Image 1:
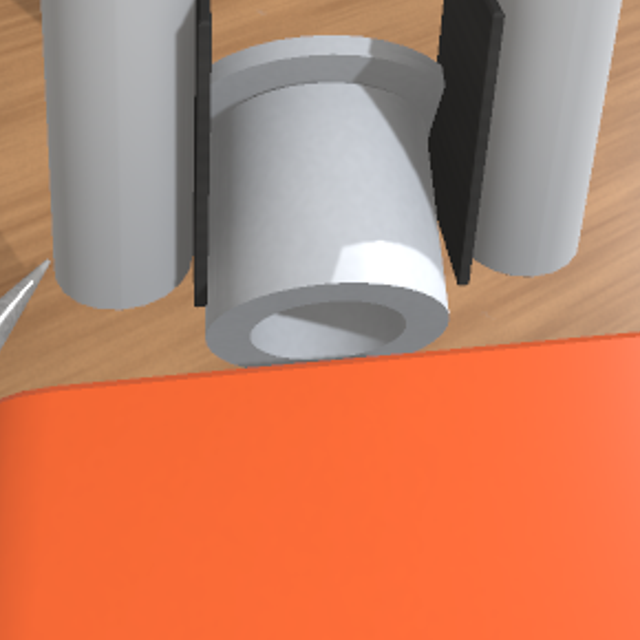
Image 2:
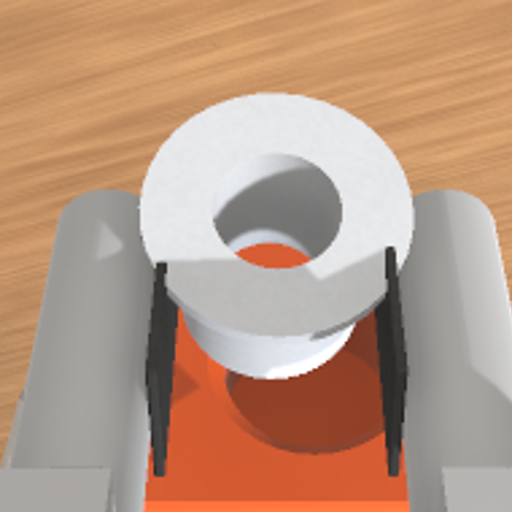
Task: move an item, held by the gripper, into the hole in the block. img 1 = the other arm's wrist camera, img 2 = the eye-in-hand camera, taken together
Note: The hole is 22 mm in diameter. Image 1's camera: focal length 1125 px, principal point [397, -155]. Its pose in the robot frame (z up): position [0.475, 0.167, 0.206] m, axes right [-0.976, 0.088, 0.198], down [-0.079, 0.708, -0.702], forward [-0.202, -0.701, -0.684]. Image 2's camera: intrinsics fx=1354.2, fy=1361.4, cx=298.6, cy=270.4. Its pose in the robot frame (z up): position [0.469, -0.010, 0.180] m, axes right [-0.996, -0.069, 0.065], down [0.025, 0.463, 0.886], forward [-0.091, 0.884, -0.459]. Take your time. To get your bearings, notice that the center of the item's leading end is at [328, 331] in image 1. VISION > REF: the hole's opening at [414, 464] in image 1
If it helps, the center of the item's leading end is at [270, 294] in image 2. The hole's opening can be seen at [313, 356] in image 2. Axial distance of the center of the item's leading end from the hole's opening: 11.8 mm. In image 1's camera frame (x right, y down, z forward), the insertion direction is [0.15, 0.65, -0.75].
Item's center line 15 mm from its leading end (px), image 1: [319, 167]
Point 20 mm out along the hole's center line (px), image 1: [378, 229]
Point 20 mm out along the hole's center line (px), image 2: [317, 268]
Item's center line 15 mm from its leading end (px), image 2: [275, 234]
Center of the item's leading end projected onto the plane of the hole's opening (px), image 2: [270, 345]
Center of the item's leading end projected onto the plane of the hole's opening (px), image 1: [345, 480]

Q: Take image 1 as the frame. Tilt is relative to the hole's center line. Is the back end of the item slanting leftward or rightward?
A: It slants rightward.

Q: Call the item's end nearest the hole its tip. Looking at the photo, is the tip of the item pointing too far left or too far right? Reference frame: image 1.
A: It's pointing too far left.

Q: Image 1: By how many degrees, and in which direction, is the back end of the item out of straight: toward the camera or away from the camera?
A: 6.2°, toward the camera

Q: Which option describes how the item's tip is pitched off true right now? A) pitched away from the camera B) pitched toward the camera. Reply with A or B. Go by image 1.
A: A

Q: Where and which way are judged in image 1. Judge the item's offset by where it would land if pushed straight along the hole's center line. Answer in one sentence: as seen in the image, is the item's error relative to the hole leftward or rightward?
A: Its error is leftward.

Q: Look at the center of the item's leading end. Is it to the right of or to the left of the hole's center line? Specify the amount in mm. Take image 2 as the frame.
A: Left, 5 mm

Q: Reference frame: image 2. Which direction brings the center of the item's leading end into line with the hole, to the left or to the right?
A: Right
